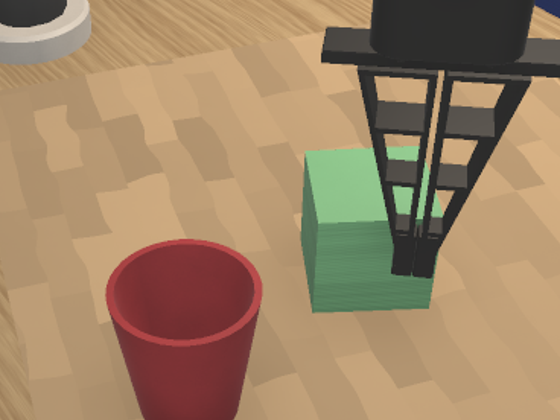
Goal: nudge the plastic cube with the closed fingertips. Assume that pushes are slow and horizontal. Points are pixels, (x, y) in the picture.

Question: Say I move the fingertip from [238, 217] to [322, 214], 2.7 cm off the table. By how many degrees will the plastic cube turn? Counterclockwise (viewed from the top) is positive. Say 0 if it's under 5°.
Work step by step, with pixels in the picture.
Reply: In the picture, it goes mostly right.
The center of mass is at [366, 229]. Projected to the push's height, it's at [366, 234].
The push's line passes above the center of mass.
Pushing right, above the center of mass, turns it clockwise.
Answer: -19
